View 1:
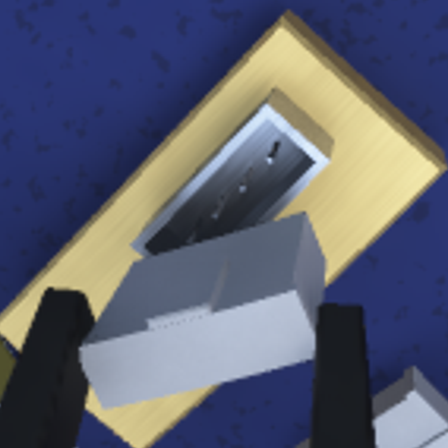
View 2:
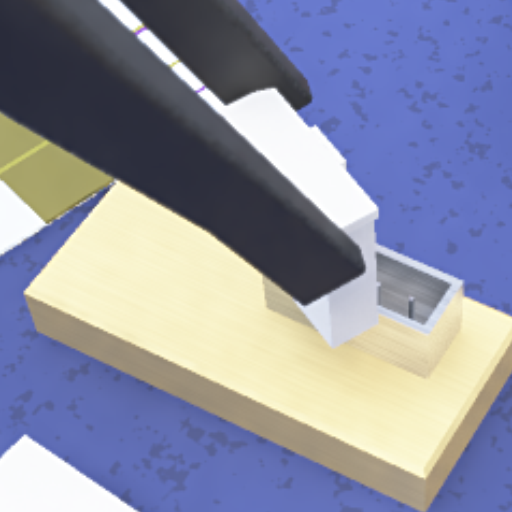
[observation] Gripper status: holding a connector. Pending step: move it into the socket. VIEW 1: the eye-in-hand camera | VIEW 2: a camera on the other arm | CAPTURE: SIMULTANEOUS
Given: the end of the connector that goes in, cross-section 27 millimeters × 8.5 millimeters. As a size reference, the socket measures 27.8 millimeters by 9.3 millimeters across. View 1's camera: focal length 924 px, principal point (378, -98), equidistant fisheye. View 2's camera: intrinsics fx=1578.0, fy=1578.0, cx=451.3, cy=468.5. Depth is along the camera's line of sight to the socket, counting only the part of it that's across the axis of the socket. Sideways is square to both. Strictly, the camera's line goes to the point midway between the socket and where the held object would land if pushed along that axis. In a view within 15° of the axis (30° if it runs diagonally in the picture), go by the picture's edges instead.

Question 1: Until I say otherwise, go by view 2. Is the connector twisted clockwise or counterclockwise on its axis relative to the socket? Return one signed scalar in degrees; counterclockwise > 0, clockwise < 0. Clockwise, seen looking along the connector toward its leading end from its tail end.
-27.4
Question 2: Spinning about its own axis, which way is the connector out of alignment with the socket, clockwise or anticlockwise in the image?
It's out clockwise.
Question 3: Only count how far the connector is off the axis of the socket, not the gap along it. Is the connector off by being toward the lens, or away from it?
Toward the lens, 1.6 mm.
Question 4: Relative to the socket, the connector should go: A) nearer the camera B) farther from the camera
B
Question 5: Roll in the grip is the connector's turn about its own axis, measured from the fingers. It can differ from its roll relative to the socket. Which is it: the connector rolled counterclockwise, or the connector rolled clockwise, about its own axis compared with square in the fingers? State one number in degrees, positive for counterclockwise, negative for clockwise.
19.4
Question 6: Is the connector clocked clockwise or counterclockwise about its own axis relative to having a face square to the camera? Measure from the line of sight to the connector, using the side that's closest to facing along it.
Counterclockwise
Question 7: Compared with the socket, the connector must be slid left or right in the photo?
Right
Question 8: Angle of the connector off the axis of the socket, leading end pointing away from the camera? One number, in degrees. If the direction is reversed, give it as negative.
0.7
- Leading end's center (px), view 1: (229, 262)
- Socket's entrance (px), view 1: (227, 205)
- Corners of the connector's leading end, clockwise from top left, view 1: (134, 260), (306, 209), (327, 261), (156, 310)
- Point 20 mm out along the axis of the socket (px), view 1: (201, 257)
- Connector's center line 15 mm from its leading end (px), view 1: (212, 305)
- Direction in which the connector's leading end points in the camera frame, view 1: [-0.01, -0.01, 1.00]
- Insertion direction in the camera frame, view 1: [0.00, 0.00, 1.00]
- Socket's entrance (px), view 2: (361, 271)
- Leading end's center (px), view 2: (309, 279)
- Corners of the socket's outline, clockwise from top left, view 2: (301, 219), (451, 284), (424, 325), (272, 258)
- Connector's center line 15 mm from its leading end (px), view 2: (303, 219)
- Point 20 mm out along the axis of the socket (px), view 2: (358, 187)
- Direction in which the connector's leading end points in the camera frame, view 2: [-0.02, 0.51, 0.86]
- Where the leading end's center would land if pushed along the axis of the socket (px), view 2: (309, 282)
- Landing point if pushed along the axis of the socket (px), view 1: (229, 260)
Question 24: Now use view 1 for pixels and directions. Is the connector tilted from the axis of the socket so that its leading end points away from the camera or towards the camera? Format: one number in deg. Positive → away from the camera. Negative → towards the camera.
-0.3
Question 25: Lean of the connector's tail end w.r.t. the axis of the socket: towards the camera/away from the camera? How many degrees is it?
0.3° away
